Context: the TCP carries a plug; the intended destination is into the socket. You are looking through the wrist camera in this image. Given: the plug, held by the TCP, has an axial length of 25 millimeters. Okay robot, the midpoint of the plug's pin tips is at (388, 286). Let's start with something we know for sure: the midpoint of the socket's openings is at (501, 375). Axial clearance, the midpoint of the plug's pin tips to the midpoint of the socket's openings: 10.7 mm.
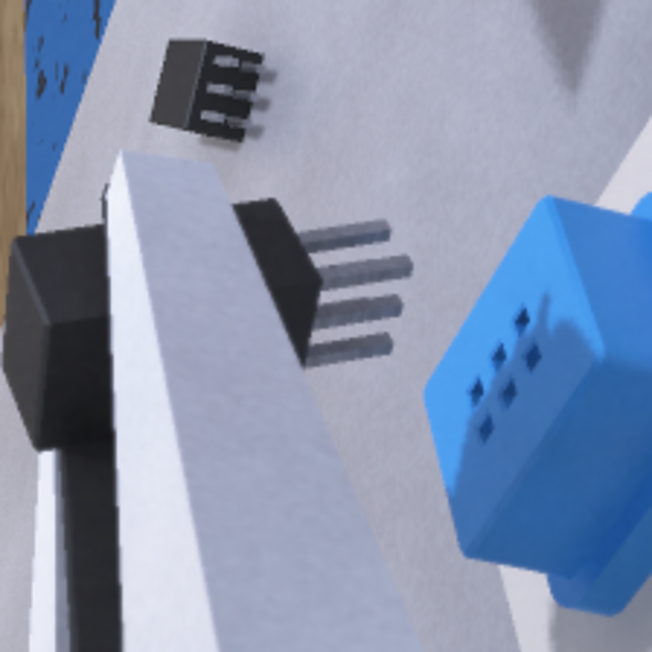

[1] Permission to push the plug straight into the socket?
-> Not yet. Swing the plug's back end 20.6° up in the image and 3.2° farther from the camera, pivoting on its tip. Move the plug 4.1 mm down in the image and 3.2 mm farther from the camera. Then slide it straight in.
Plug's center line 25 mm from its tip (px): (23, 346)
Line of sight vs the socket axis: 64.5°
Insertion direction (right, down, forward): [0.96, 0.21, 0.18]
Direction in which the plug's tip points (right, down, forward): [0.97, -0.15, 0.21]
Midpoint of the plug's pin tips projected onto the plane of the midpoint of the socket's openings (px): (536, 320)
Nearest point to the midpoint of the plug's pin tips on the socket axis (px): (356, 343)
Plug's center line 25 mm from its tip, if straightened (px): (25, 204)
